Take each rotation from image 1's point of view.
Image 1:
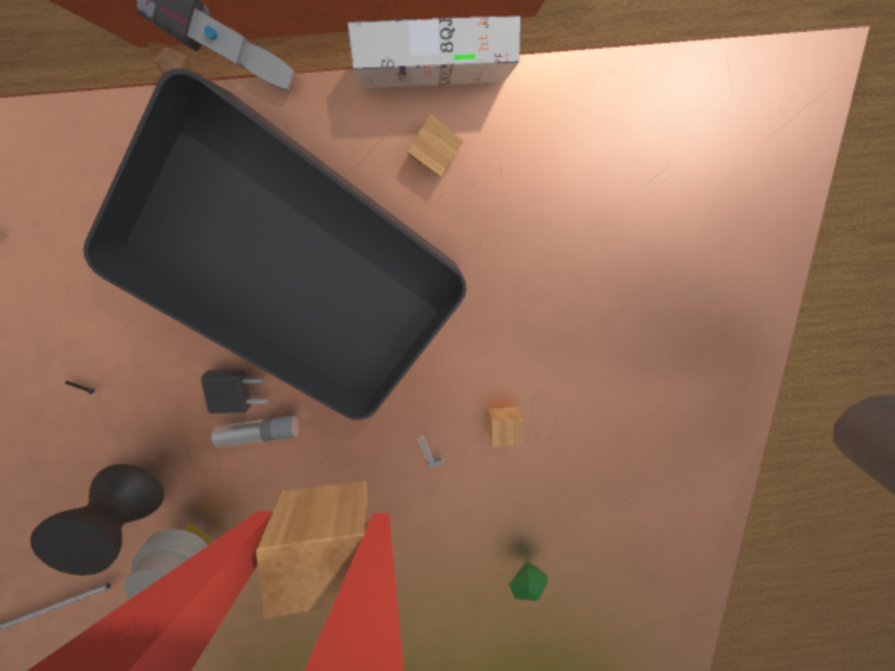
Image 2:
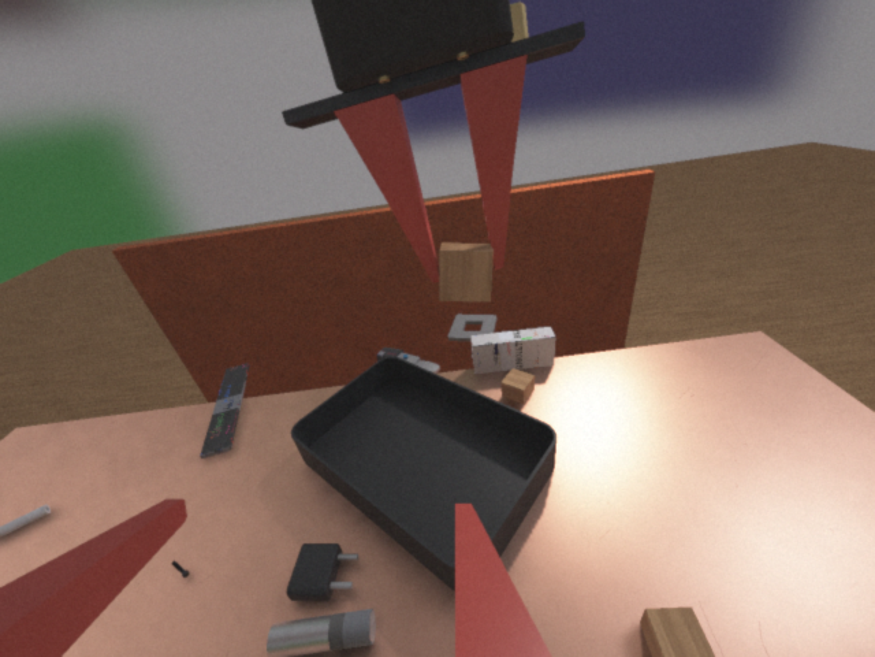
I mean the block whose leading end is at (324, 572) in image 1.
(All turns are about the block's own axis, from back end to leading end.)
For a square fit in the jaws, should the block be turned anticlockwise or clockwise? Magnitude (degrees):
13° clockwise
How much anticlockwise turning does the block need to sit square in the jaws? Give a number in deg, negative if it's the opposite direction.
-13
